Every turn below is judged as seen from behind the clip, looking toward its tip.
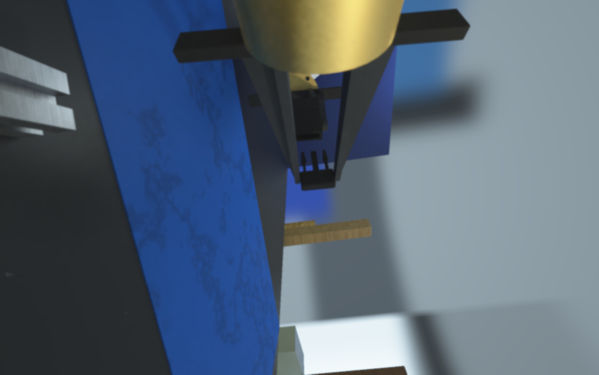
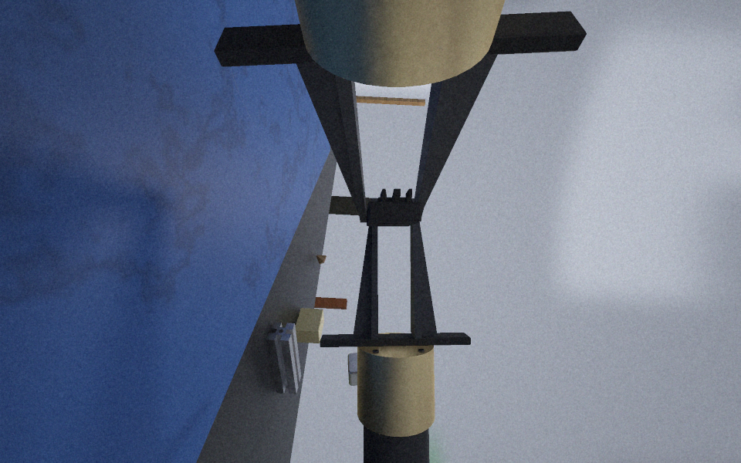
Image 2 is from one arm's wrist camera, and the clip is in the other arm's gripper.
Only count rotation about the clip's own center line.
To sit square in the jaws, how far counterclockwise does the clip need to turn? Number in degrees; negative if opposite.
0
